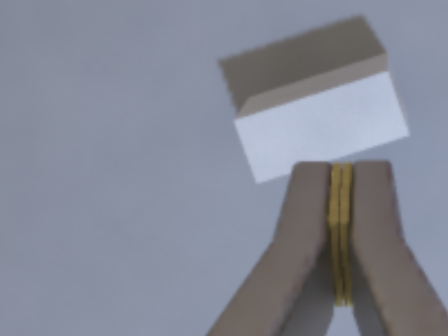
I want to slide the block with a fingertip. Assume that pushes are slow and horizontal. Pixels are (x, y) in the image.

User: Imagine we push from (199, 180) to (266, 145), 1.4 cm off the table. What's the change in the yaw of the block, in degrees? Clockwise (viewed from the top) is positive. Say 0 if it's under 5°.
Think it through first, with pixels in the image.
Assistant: In the image, it goes mostly right.
The center of mass is at (324, 115).
The push's line passes through the center of mass.
Pushing right, through the center of mass, slides it with almost no turn.
Answer: 0
